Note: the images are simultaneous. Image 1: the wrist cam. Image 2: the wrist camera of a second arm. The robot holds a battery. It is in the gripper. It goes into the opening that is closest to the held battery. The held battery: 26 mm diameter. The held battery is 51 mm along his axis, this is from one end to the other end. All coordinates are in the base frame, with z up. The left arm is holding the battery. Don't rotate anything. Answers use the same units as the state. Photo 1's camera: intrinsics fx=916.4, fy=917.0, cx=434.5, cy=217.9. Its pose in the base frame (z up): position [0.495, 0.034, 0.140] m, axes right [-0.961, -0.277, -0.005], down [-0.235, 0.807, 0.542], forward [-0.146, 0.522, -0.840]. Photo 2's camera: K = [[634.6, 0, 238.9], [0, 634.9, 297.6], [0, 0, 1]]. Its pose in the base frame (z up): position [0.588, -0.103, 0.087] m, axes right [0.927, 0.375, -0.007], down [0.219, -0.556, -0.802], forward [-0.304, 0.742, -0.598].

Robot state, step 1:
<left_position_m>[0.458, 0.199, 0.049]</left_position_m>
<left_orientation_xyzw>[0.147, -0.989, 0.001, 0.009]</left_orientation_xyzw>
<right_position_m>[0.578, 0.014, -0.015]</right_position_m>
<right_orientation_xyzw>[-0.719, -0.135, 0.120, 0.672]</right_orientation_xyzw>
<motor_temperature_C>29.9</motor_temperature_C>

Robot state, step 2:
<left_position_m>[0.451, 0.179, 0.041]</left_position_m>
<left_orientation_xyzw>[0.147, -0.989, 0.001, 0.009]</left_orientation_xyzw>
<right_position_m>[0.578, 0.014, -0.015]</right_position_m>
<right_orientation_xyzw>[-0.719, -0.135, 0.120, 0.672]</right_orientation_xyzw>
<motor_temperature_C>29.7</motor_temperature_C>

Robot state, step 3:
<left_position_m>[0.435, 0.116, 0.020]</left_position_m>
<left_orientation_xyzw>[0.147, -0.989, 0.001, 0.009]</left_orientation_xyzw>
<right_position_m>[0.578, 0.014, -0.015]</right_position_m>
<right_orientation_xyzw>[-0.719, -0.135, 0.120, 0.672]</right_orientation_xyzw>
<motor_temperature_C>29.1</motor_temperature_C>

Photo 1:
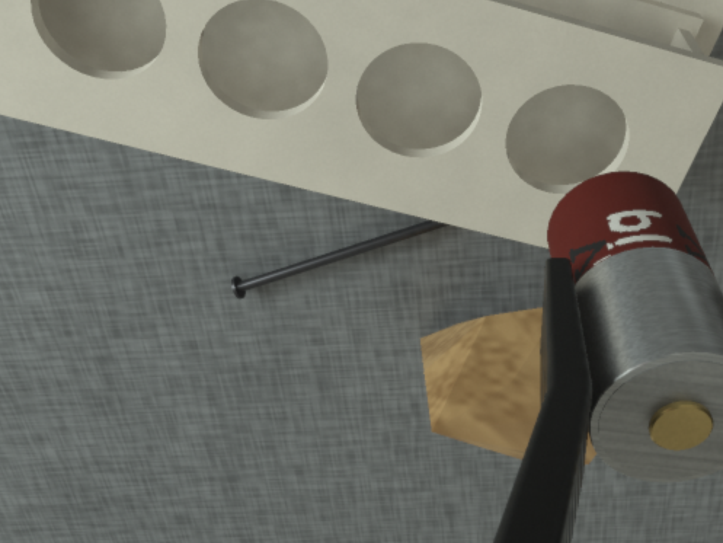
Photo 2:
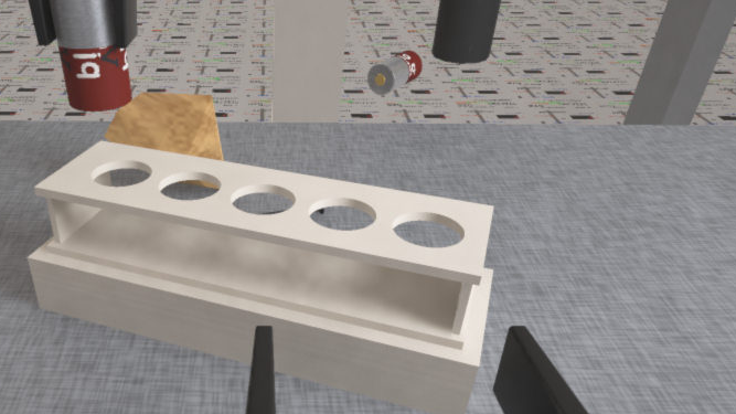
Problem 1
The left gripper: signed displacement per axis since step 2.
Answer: [-0.016, -0.063, -0.021]

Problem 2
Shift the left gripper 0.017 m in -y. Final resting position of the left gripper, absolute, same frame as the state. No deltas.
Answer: [0.435, 0.099, 0.020]

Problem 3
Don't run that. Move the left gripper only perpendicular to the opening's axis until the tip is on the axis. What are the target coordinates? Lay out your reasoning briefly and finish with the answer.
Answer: Now at [0.435, 0.116, 0.020]
Move by [0.006, -0.001, 0.000]
x: 0.435 + 0.006 = 0.441
y: 0.116 - 0.001 = 0.115
z: 0.020 + 0.000 = 0.020
So: [0.441, 0.115, 0.020]
